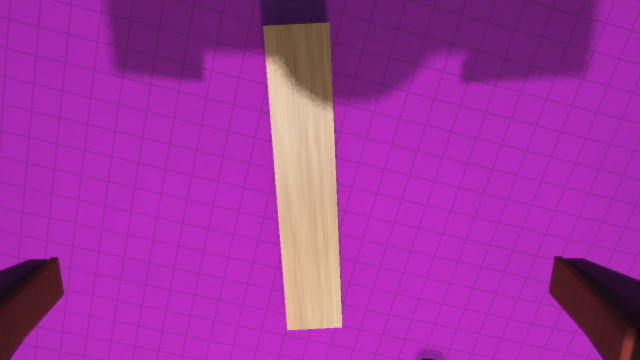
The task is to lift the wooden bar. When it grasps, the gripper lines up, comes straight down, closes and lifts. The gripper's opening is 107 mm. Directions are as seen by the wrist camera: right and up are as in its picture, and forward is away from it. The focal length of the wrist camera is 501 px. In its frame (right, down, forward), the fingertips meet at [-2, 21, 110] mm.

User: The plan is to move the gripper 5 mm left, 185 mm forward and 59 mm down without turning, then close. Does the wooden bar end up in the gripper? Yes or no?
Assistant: Yes

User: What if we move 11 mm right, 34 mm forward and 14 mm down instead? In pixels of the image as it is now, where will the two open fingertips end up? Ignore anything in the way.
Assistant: [162, 302] and [534, 300]

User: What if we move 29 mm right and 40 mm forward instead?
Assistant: [229, 248] and [586, 247]

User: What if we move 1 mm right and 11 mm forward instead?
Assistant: [91, 266] and [535, 265]

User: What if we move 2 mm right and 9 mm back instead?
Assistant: [49, 283] and [579, 281]

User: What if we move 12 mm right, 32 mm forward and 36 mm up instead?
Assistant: [165, 126] and [542, 127]

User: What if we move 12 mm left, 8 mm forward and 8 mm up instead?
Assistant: [27, 235] and [482, 234]

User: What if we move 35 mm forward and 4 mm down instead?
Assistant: [124, 265] and [495, 264]
